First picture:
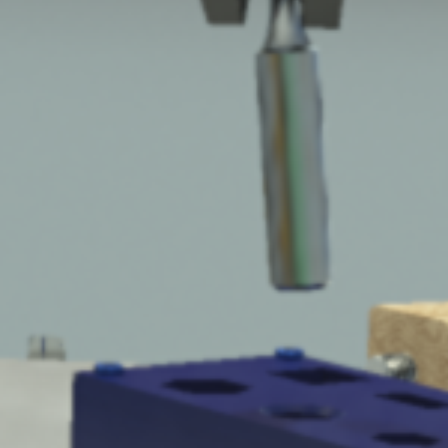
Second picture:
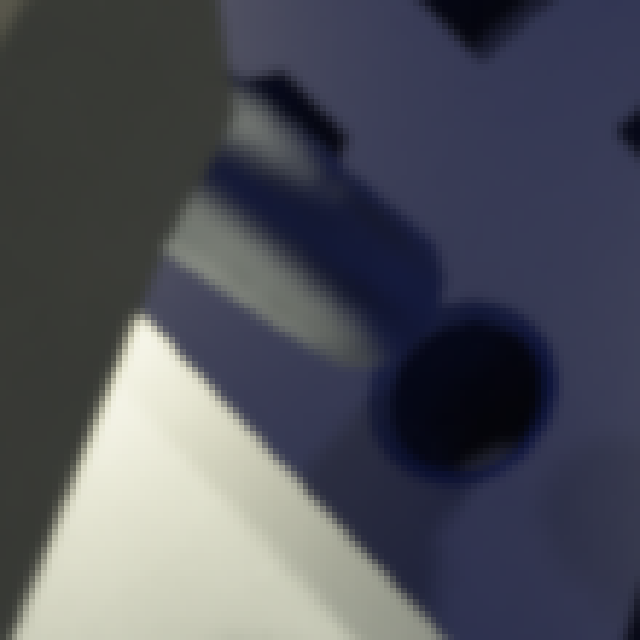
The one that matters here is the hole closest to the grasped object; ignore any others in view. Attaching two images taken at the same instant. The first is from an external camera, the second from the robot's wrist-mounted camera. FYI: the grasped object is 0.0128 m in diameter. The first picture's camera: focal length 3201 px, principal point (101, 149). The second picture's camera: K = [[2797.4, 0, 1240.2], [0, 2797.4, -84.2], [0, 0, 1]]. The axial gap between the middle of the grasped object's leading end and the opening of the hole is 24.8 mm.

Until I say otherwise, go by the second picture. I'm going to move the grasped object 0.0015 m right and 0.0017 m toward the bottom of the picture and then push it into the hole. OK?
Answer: No. Swing the grasped object's rear end 6° right, pivoting on its lower end. Then make that move, and push it straight in.
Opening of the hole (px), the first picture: (302, 411)
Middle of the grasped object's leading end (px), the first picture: (301, 288)
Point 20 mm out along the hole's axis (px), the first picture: (306, 313)
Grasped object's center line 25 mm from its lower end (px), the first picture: (293, 164)
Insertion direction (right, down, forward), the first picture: [-0.04, 0.99, 0.10]
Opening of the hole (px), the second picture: (463, 391)
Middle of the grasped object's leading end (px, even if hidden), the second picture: (374, 295)
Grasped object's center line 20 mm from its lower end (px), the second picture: (275, 220)
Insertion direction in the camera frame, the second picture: [-0.01, 0.41, 0.91]
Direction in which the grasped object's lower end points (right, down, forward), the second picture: [0.10, 0.41, 0.91]
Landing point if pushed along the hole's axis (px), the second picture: (449, 373)
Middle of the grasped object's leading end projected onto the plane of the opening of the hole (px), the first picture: (296, 409)

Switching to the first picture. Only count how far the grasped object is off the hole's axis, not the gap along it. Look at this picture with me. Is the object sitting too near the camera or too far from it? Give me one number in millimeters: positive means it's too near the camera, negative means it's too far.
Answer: -1.9 mm

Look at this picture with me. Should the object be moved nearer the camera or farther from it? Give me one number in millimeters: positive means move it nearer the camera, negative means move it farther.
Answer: +1.9 mm
